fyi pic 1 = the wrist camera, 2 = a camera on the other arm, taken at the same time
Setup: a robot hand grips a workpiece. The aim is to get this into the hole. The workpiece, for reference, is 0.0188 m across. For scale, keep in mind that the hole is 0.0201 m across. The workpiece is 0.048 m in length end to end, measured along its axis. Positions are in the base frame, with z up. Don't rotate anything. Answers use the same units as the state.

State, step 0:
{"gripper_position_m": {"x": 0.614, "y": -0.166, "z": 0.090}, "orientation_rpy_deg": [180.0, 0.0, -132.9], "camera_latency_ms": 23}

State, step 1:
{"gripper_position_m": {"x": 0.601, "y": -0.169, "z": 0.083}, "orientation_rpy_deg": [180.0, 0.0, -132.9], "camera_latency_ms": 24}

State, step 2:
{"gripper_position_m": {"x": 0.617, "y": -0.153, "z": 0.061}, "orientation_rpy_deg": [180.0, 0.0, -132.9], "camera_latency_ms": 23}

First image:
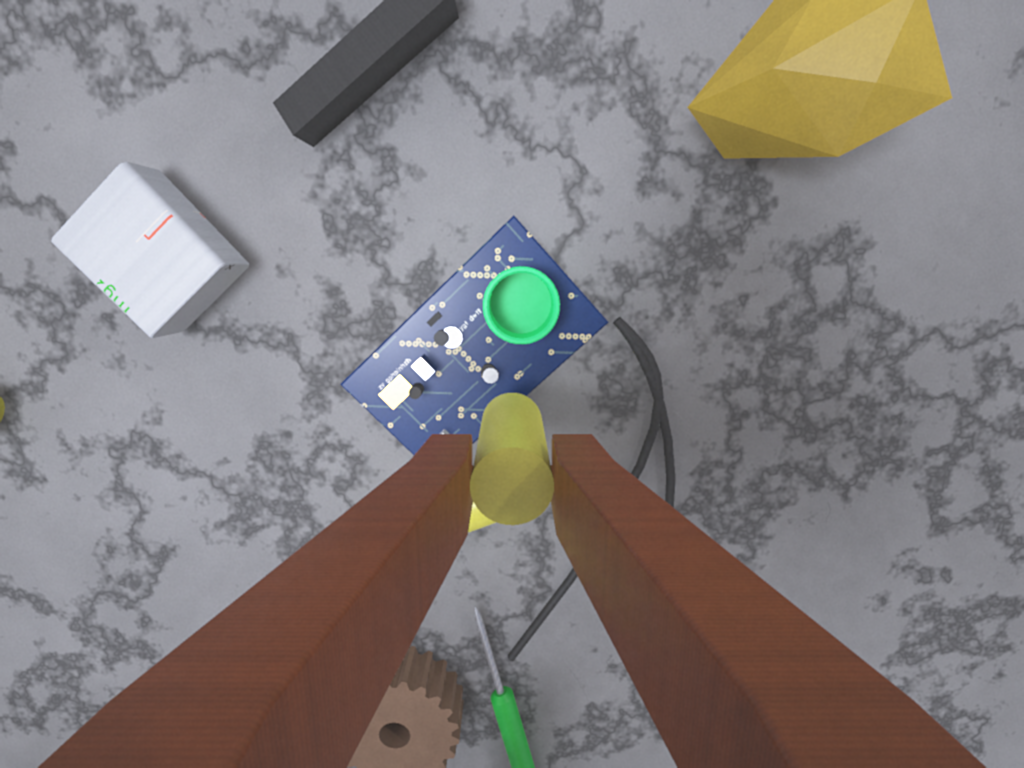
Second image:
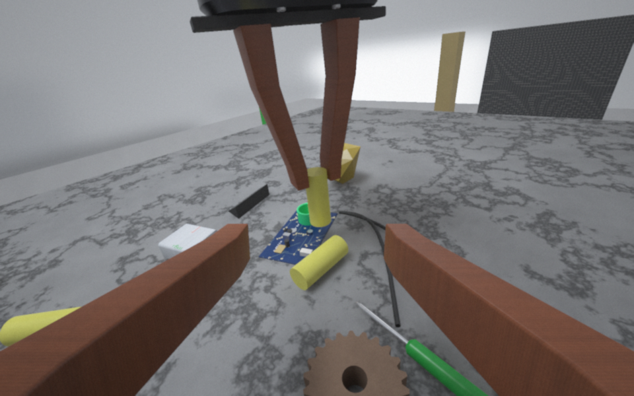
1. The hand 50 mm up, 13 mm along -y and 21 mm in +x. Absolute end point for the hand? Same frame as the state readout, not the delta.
{"x": 0.638, "y": -0.166, "z": 0.111}

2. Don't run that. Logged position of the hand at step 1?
{"x": 0.601, "y": -0.169, "z": 0.083}
